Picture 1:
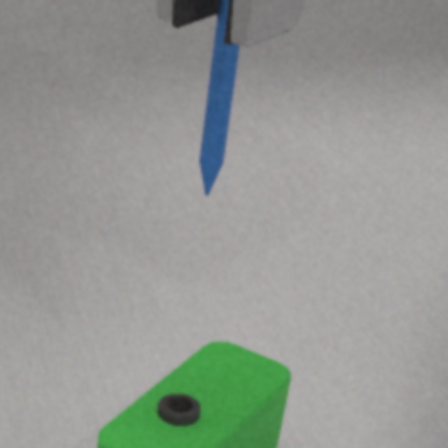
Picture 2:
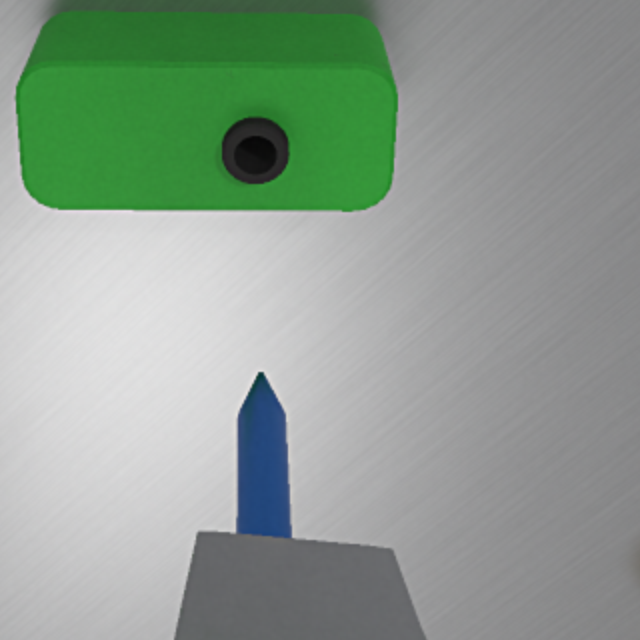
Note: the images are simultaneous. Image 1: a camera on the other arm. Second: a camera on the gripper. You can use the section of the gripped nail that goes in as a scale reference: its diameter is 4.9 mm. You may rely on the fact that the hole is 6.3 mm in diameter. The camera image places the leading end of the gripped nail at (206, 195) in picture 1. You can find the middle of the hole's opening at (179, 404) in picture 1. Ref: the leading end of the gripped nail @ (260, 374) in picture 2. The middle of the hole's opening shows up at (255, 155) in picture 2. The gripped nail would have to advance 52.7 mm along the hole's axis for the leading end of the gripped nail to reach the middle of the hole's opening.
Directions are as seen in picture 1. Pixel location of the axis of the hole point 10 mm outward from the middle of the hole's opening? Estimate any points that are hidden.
(184, 368)
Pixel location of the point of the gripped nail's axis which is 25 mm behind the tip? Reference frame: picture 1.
(222, 73)
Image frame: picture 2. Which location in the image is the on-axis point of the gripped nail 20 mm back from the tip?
(263, 505)
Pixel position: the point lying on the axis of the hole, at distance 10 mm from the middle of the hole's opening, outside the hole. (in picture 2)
(256, 187)
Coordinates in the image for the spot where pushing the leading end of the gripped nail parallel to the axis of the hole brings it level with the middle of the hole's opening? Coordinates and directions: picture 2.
(256, 155)
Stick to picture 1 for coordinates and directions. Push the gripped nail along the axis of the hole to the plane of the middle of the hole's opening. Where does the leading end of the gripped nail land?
(179, 404)
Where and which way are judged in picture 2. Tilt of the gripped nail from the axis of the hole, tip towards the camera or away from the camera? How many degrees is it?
0°
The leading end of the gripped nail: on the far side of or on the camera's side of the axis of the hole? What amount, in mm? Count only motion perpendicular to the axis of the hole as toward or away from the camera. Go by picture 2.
0.0 mm
